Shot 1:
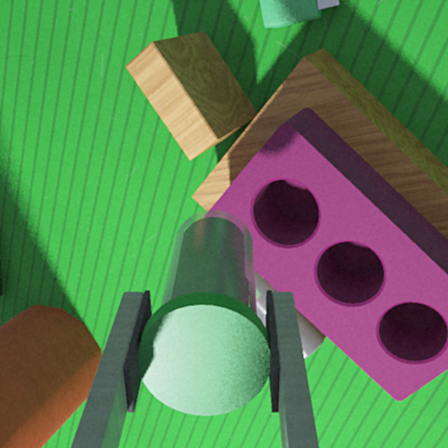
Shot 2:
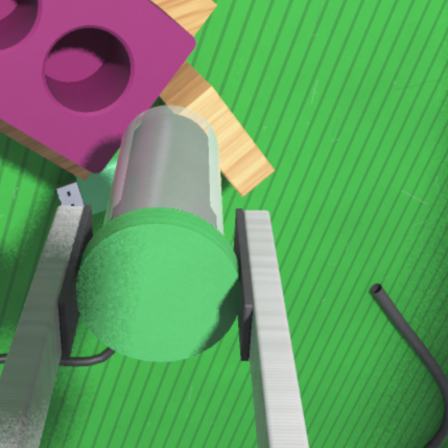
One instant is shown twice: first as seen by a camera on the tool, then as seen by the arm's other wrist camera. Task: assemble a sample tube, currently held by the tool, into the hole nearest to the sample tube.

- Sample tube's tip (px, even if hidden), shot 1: (213, 246)
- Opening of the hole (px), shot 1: (284, 213)
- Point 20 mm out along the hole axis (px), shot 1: (270, 231)
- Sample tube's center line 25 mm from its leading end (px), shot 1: (211, 281)
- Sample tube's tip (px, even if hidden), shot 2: (169, 150)
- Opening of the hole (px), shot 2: (89, 72)
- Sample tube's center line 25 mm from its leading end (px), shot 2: (166, 194)
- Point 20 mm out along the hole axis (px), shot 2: (104, 95)
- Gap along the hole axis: 50 mm
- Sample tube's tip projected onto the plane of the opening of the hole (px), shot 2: (120, 84)
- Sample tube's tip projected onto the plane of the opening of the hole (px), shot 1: (261, 199)
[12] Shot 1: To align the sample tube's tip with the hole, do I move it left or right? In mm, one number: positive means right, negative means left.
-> 10
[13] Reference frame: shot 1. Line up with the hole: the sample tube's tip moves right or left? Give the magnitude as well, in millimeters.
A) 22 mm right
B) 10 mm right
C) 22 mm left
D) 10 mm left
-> B
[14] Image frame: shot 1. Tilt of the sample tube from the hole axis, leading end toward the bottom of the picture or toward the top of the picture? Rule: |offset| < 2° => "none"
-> none
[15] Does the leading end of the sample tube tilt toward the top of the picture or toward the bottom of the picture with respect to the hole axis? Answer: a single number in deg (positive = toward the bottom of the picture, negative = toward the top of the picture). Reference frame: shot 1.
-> -1
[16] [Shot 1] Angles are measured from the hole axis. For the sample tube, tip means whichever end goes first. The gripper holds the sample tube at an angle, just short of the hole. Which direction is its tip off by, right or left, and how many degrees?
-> Left, 19 degrees
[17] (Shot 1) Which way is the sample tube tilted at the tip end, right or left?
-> Left
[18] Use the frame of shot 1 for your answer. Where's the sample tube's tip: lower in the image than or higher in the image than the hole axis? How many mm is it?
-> 5 mm higher
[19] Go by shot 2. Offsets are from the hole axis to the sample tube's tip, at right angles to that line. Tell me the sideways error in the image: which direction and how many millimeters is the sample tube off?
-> Right, 10 mm
